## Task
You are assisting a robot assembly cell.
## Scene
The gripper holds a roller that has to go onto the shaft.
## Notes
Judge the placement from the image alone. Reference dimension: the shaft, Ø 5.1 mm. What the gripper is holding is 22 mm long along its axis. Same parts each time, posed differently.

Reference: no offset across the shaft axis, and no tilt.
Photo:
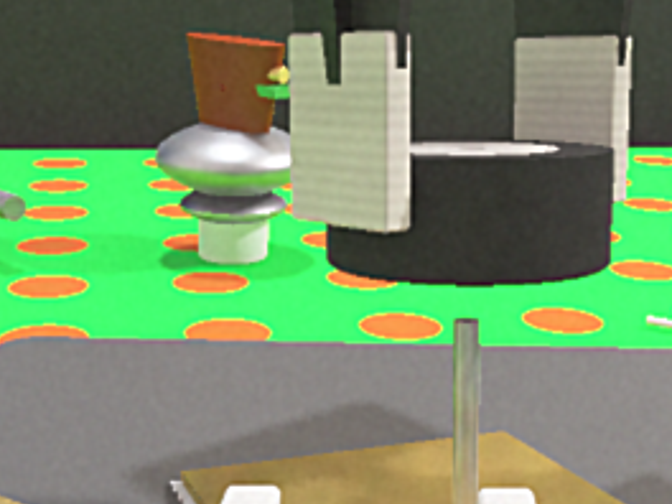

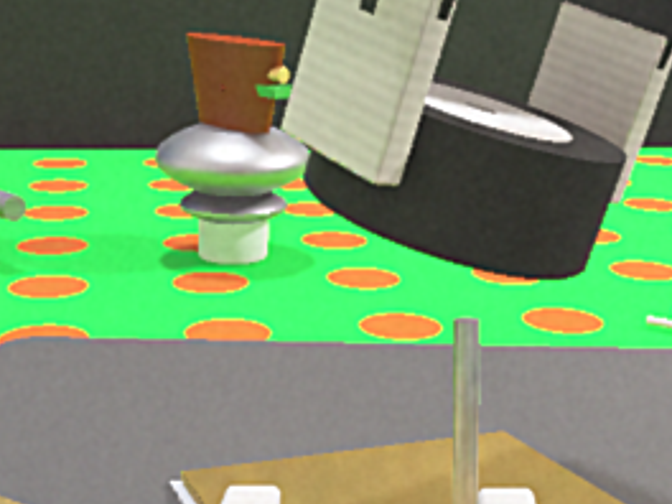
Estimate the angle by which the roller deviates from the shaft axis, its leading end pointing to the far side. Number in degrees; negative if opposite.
6
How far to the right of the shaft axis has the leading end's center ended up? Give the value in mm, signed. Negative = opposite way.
-4.4

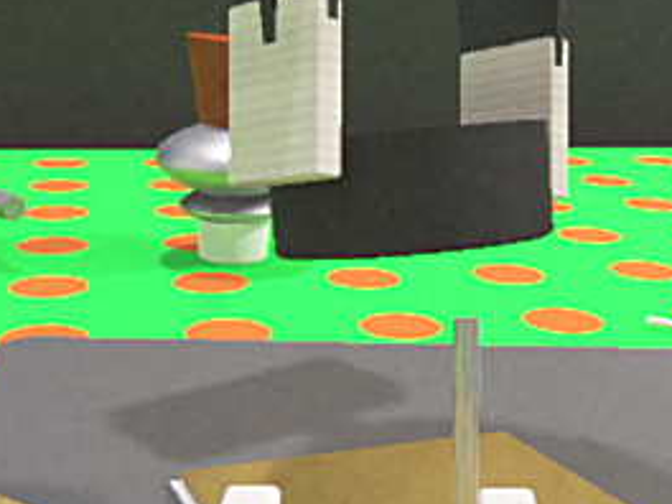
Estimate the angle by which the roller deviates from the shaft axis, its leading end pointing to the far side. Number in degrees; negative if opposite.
-4
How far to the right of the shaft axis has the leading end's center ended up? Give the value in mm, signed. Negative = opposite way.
-10.3

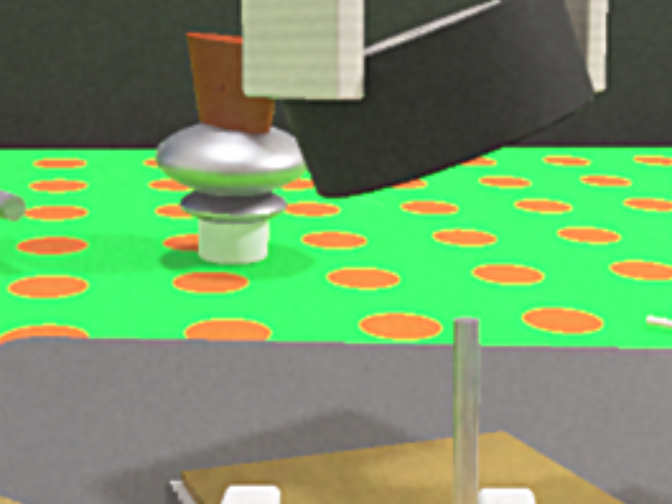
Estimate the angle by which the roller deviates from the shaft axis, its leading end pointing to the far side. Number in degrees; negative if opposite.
4
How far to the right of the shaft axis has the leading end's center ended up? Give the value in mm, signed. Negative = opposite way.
-2.6

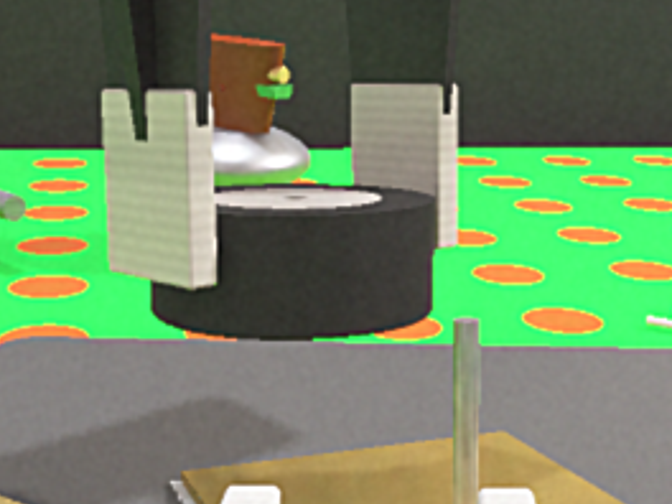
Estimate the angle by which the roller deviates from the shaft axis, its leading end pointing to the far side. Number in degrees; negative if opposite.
0
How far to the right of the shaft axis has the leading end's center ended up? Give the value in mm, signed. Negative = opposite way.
-33.4

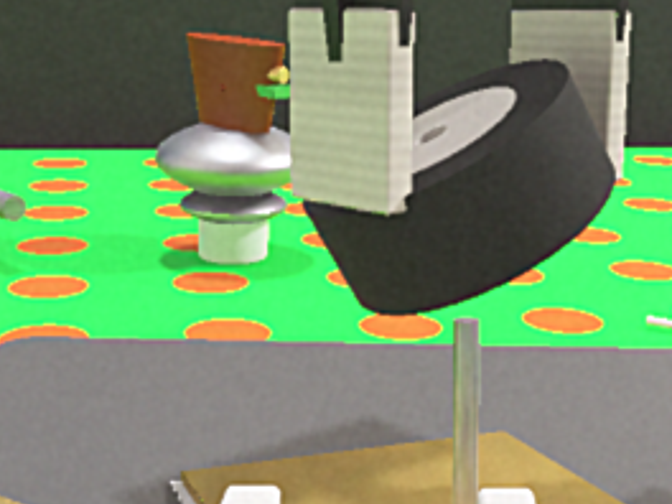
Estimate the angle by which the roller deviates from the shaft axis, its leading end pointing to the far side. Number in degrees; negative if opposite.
15
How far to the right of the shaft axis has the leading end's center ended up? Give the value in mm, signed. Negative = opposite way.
3.0

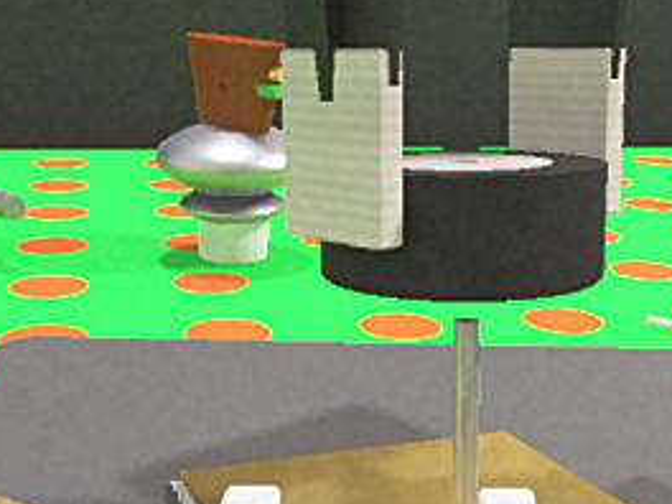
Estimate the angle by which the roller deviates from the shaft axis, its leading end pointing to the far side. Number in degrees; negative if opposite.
1
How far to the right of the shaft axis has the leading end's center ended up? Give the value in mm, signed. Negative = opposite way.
-1.2

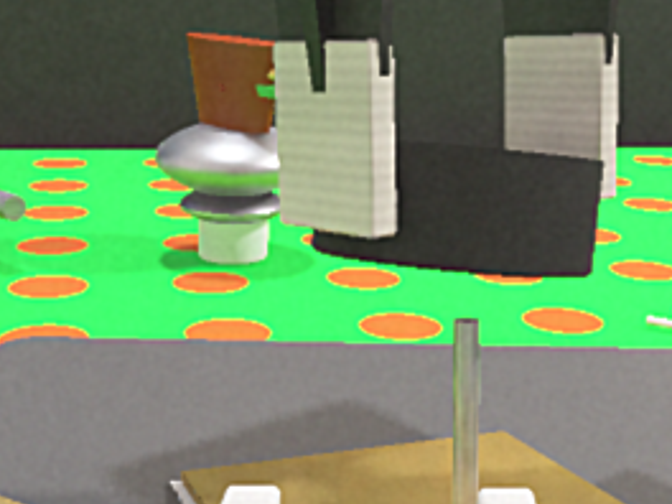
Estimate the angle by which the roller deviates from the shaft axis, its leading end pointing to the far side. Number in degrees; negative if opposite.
-6
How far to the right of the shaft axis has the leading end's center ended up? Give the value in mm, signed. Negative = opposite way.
-3.3
